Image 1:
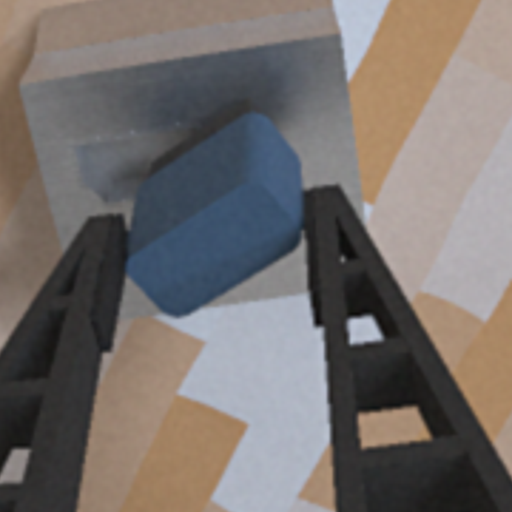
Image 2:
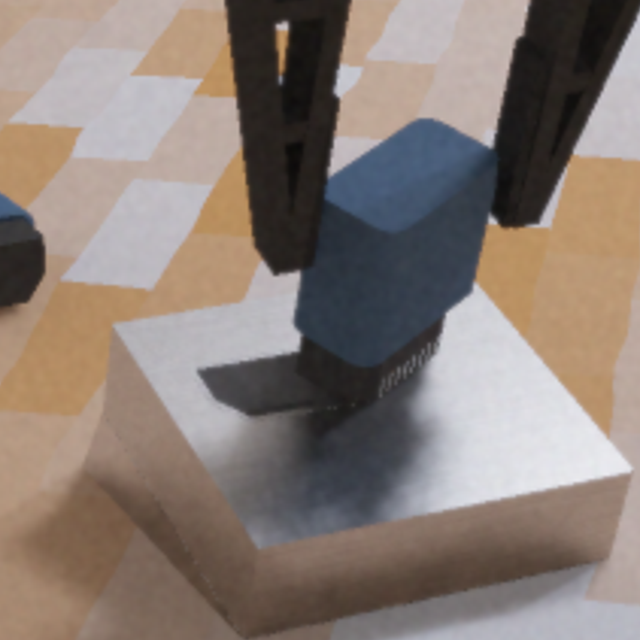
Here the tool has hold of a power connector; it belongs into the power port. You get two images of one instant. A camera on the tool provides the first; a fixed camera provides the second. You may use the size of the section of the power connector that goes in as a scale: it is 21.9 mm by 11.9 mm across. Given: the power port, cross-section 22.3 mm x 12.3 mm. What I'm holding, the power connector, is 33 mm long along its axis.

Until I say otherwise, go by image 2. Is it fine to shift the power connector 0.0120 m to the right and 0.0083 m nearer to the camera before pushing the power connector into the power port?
Not yet. That move goes the wrong way. Swing the power connector's rear end 3.5° further from the camera, pivoting on its tip. Twist it 27.4° clockwise, as seen from its rear end. Shift the power connector 0.0120 m to the left and 0.0083 m nearer to the camera. Then guide it straight in.
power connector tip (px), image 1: (219, 153)
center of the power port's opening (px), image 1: (141, 167)
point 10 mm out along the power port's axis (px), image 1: (136, 191)
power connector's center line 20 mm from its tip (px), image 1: (215, 209)
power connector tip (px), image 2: (373, 358)
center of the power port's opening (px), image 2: (283, 382)
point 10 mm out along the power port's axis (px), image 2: (292, 325)
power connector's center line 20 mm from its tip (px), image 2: (395, 249)
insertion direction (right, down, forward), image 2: [-0.10, 0.79, 0.61]
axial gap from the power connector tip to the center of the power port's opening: 0.0007 m
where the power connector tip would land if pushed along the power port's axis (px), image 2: (372, 362)
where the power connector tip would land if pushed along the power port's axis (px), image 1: (219, 151)
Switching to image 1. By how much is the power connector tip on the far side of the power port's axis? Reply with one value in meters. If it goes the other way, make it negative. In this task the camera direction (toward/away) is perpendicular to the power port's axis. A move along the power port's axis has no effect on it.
-0.0049
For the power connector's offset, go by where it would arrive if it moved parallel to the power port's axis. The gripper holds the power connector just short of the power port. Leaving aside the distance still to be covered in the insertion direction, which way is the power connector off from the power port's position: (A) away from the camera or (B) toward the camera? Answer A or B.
B
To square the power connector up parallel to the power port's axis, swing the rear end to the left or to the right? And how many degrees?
0.4° right
